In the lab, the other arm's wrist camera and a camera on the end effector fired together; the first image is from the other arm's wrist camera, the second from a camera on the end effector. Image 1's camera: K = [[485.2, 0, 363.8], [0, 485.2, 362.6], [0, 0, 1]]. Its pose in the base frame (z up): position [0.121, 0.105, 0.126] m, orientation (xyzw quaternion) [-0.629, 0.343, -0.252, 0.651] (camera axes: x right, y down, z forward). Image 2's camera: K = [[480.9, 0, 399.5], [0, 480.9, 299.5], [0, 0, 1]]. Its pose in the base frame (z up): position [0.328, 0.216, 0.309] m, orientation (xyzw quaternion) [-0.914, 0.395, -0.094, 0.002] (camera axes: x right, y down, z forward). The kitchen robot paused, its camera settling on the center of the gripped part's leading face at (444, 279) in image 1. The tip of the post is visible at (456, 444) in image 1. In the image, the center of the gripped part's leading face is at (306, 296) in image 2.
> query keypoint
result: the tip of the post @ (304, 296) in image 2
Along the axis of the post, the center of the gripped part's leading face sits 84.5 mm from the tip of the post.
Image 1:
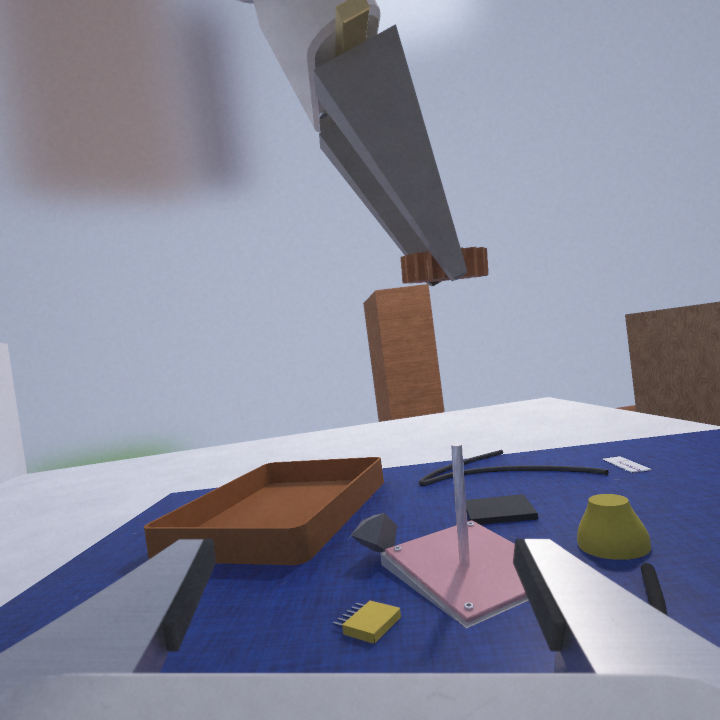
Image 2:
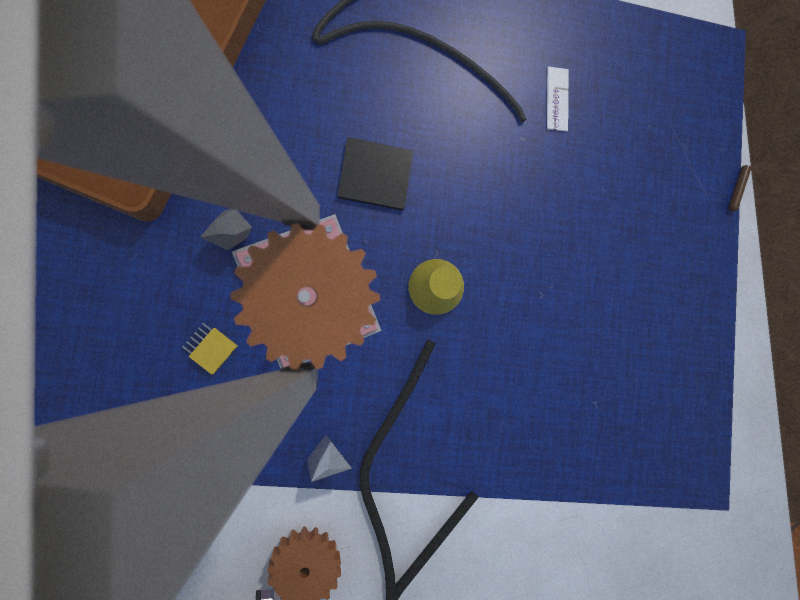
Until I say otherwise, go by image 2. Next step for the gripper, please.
It's lined up and straight, so guide it straight on.

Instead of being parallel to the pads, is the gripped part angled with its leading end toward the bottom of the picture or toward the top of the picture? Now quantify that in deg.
Up, 1 degree

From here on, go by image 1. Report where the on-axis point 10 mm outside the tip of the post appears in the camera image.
(455, 425)

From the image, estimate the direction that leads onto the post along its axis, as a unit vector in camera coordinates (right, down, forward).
[0.09, 0.99, 0.11]

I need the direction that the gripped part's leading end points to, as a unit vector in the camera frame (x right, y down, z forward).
[0.09, 0.99, 0.12]

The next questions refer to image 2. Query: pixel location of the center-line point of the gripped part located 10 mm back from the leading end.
(307, 296)

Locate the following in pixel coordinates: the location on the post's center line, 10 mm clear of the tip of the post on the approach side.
(304, 296)

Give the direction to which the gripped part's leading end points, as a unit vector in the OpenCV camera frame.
[-0.20, -0.02, 0.98]

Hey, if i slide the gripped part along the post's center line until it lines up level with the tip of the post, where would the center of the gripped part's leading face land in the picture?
(304, 296)

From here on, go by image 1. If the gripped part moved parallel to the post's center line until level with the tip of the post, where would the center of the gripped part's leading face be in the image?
(456, 444)

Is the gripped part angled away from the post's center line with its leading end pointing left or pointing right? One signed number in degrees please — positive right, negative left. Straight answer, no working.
0
